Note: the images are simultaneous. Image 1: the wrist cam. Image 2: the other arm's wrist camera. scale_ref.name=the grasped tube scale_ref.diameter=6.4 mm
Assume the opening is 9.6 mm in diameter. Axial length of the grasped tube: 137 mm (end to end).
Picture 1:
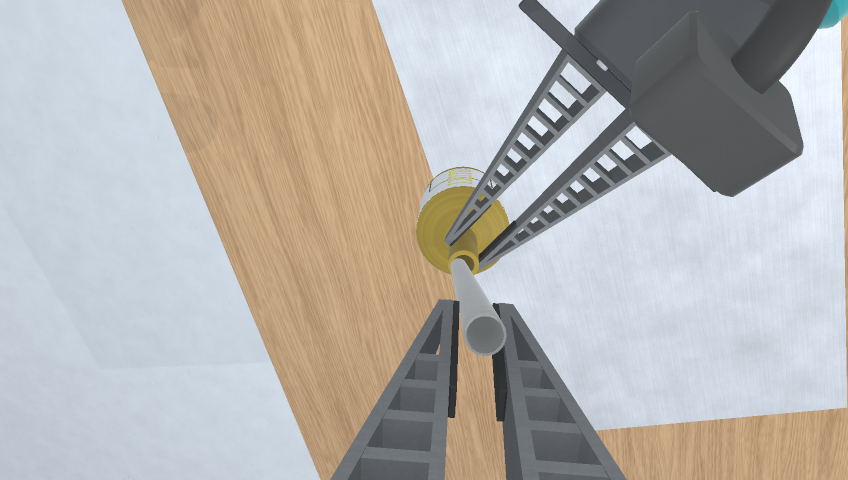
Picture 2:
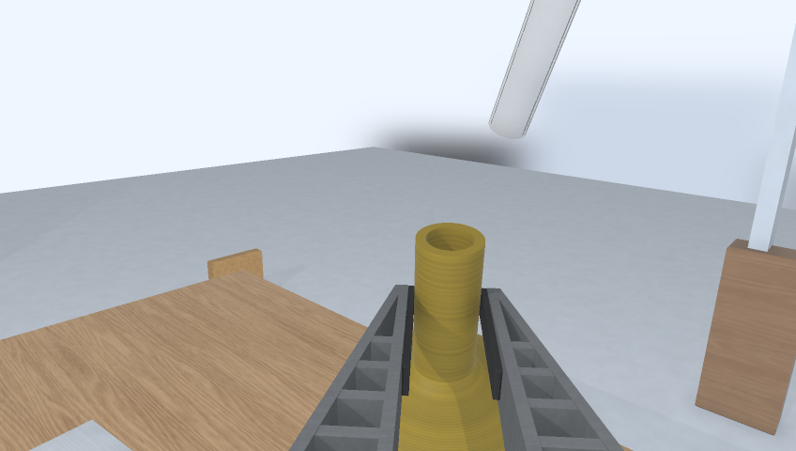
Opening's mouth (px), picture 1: (463, 264)
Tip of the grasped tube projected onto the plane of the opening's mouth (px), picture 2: (494, 255)
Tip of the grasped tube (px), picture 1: (458, 266)
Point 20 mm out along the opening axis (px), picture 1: (463, 284)

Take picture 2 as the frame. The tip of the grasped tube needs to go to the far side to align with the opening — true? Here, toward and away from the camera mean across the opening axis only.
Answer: Yes

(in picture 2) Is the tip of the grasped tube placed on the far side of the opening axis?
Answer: No

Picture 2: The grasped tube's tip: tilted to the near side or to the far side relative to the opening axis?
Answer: Far side
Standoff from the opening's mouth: 24.3 mm

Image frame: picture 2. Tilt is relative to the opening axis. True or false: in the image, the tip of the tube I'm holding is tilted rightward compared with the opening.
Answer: False

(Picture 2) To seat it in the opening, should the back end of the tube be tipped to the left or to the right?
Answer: left
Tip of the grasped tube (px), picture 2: (507, 127)
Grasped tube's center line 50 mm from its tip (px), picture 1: (463, 278)
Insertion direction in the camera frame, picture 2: [0.00, 0.89, 0.46]
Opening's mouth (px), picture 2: (450, 238)
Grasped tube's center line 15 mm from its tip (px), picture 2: (540, 40)
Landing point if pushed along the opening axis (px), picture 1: (458, 244)
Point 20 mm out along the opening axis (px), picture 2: (455, 140)

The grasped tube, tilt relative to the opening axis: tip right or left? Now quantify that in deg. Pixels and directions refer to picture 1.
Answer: Left, 1.9 degrees
